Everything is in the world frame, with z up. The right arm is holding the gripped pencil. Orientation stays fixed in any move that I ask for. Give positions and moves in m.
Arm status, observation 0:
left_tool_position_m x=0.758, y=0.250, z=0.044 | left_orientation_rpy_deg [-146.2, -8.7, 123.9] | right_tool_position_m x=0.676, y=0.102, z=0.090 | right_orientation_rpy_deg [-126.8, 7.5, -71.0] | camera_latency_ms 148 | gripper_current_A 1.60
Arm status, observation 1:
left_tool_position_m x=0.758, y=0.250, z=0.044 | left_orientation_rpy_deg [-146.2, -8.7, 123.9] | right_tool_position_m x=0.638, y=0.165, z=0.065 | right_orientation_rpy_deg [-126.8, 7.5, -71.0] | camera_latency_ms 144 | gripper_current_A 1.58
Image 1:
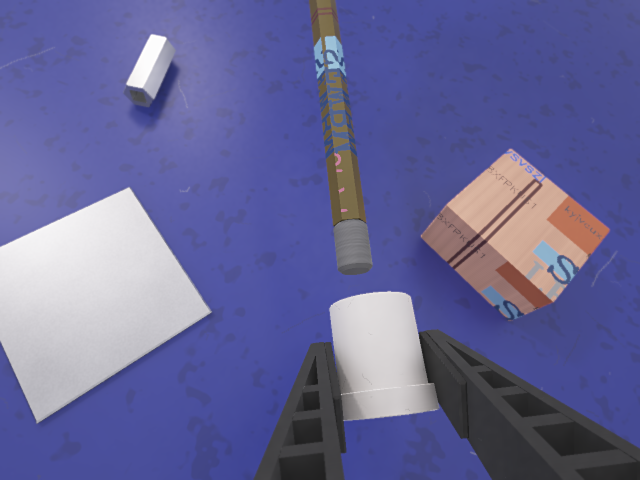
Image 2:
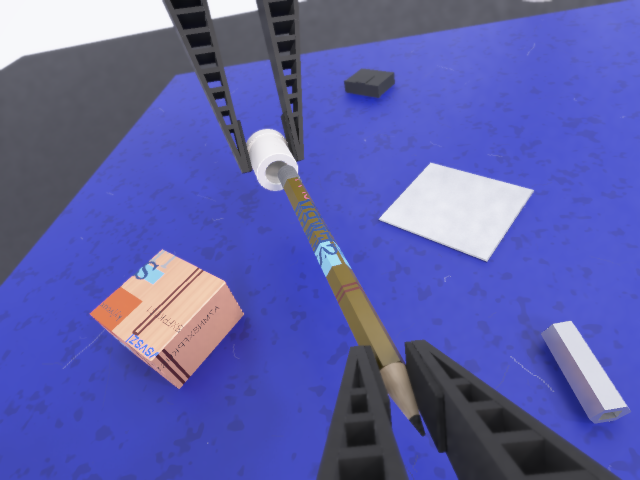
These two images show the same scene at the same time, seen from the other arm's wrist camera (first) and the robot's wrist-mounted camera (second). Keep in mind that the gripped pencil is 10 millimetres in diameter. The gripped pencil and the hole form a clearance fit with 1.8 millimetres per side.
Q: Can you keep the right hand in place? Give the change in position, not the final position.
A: x=0.000, y=0.000, z=0.000
